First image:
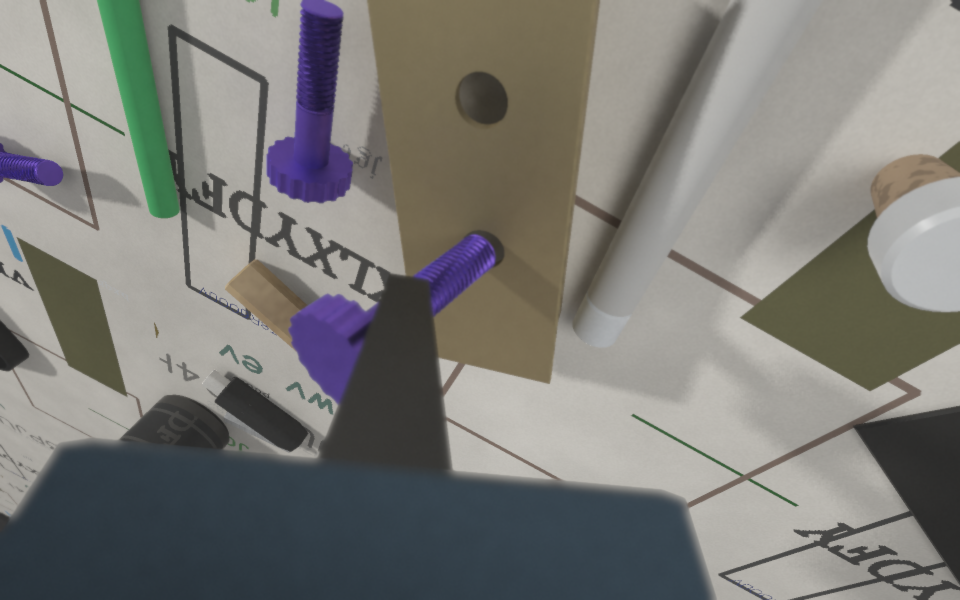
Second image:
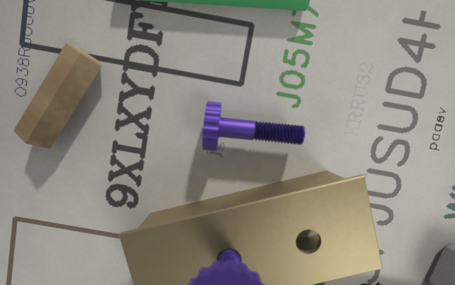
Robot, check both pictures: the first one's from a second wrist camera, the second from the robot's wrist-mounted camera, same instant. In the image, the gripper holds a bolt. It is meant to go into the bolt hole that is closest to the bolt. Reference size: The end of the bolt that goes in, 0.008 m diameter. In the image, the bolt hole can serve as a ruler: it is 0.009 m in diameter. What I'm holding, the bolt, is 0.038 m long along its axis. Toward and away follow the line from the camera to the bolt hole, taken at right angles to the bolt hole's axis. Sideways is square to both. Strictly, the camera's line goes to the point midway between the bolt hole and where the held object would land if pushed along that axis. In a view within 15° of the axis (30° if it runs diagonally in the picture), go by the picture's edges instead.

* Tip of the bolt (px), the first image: (479, 251)
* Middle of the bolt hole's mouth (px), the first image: (482, 249)
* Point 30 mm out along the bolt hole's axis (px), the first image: (423, 353)
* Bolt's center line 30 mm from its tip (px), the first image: (373, 335)
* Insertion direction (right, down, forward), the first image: [0.32, -0.62, 0.72]
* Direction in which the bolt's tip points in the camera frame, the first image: [0.57, -0.52, 0.64]
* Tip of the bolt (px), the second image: (229, 261)
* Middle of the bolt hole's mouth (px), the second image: (229, 260)
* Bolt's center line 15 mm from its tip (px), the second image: (228, 277)
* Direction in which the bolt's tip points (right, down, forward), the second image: [0.03, 0.19, 0.98]
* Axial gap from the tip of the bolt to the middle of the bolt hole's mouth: 1.2 mm
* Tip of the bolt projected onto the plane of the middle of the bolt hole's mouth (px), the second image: (229, 259)
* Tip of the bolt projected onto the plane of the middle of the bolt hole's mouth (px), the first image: (481, 248)

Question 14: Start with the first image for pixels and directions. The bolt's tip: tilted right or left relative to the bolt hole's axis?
Right

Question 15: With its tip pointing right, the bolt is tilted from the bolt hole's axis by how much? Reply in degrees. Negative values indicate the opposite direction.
15.5
